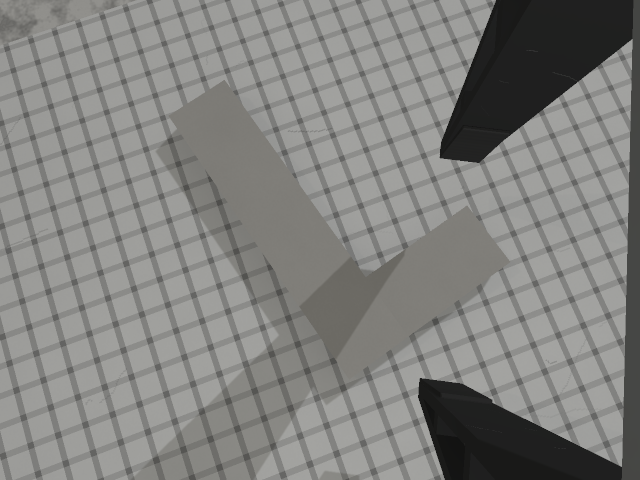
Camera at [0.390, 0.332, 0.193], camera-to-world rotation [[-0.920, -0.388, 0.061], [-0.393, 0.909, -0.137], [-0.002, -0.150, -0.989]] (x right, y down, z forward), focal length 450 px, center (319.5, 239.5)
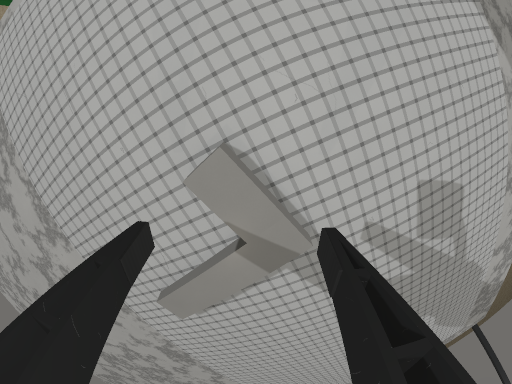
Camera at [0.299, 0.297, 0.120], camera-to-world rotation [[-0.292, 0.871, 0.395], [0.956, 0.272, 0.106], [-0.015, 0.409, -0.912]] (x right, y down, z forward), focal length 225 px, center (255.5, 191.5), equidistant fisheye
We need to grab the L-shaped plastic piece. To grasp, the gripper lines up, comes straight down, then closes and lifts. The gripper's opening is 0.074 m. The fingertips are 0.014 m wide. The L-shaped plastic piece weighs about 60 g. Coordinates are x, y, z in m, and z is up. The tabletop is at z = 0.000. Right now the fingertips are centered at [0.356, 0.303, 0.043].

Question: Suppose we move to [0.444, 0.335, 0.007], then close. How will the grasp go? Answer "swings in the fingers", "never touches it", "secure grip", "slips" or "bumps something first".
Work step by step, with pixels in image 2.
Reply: Open fingertips: [204, 302] and [296, 305]
Their height above the table: 0.007 m
Way in: a finger hits the L-shaped plastic piece at [202, 302].
Answer: bumps something first
